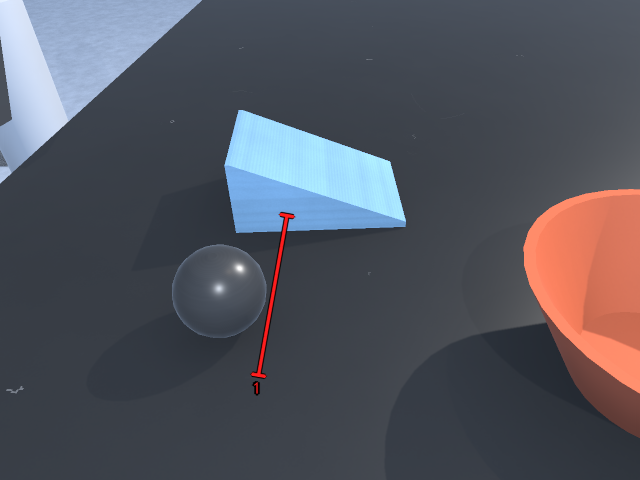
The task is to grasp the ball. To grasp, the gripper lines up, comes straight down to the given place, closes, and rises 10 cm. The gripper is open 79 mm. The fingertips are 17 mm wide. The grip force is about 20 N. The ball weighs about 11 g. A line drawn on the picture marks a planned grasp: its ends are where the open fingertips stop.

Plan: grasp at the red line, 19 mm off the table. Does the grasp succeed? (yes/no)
no

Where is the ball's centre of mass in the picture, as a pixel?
[220, 290]
